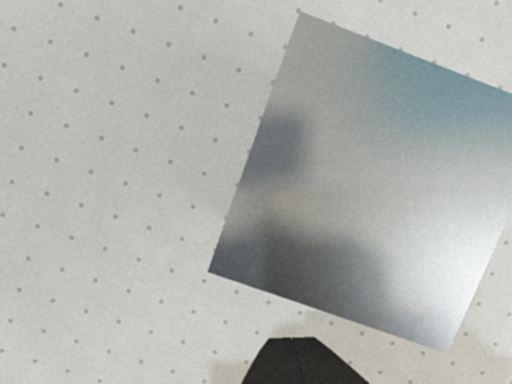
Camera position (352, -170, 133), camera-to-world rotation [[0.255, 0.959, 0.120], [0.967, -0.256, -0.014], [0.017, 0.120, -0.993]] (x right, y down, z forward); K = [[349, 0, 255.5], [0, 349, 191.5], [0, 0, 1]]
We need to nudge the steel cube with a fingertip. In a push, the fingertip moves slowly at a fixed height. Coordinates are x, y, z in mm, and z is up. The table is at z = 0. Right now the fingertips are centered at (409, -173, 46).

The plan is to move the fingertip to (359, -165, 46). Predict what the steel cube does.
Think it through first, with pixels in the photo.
The push goes from (291, 363) to (272, 172).
In the photo, it goes mostly up.
The center of mass is at (342, 181). Projected to the push's height, it's at (360, 187).
The push's line passes left of the center of mass.
Pushing up, left of the center of mass, turns it clockwise.
Answer: It slides, and turns clockwise by about 35° (seen from above).

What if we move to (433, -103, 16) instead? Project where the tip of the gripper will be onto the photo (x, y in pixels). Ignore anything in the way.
(488, 324)

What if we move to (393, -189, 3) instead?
(228, 268)

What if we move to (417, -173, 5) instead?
(283, 318)

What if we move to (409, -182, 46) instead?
(261, 370)

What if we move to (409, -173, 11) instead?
(279, 304)
